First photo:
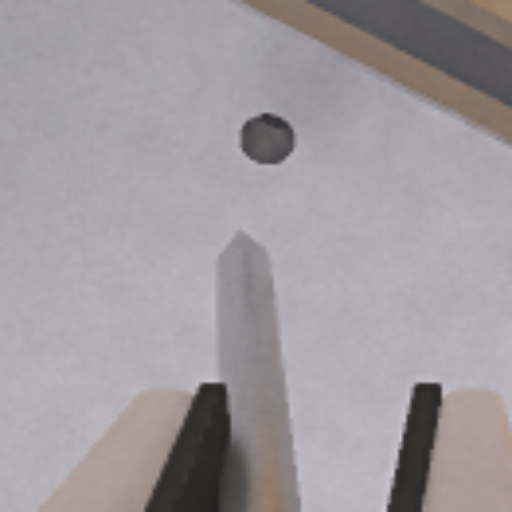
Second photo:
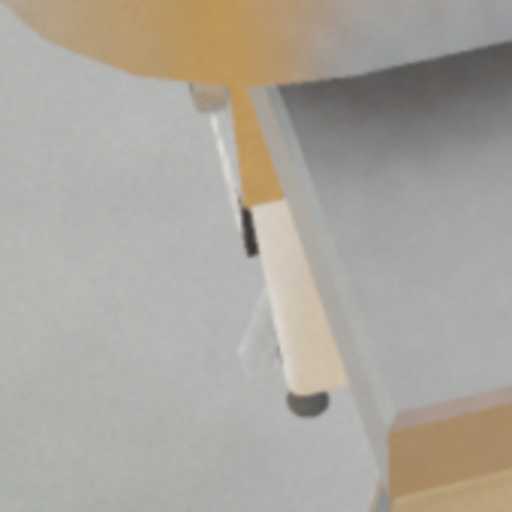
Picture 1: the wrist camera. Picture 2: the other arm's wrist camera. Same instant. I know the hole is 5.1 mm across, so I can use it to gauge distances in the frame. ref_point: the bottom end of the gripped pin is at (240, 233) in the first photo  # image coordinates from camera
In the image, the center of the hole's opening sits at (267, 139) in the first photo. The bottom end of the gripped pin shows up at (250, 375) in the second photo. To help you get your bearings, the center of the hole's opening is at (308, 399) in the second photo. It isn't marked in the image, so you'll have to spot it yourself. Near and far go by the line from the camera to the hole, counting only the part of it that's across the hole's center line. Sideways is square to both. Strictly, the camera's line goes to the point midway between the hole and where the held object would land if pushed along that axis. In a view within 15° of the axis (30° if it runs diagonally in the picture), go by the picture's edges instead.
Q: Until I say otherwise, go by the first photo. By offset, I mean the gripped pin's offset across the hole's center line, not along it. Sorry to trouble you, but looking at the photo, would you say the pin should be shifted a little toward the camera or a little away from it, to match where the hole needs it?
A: toward
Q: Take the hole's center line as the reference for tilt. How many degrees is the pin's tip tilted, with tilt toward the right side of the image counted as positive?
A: -11°
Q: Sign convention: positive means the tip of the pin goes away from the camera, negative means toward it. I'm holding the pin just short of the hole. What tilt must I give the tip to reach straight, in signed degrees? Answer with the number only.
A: -12
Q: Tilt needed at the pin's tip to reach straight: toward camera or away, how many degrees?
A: Toward, 12°
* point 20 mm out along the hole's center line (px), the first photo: (210, 265)
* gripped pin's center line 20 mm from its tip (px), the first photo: (249, 347)
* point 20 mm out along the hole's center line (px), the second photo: (310, 298)
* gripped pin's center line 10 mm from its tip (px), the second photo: (264, 344)
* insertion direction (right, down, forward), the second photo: [-0.01, 0.57, 0.82]
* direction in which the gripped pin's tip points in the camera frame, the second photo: [-0.18, 0.35, 0.92]
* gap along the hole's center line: 5 mm
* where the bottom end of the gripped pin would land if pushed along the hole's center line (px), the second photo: (251, 399)
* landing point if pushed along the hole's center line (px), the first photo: (253, 203)
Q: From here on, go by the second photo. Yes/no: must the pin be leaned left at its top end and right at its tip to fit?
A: yes
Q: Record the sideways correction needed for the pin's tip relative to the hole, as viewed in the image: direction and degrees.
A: Right, 10°
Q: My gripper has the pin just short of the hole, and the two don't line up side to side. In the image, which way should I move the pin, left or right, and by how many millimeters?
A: Right, 7 mm
